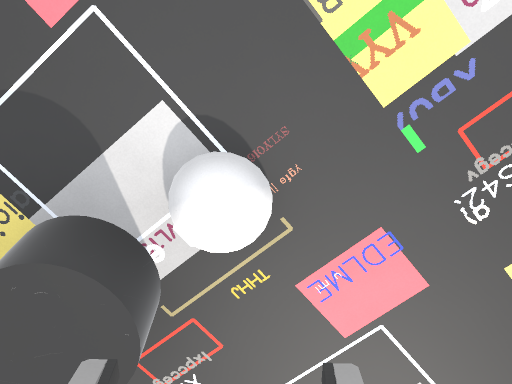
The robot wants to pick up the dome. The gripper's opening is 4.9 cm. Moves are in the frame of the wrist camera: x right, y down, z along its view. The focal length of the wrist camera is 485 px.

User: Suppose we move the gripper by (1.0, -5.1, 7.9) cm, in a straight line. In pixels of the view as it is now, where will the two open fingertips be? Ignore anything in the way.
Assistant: (199, 171) and (320, 172)

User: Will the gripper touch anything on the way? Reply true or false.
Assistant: true

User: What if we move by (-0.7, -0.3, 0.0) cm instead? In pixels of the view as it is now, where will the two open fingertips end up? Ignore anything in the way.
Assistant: (88, 353) and (291, 357)

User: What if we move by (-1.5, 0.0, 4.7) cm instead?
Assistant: (114, 317) and (258, 319)

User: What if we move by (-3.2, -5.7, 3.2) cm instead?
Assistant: (45, 146) and (204, 147)

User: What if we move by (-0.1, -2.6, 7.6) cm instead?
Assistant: (170, 233) and (293, 234)

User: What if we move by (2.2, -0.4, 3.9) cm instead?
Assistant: (220, 309) and (373, 312)
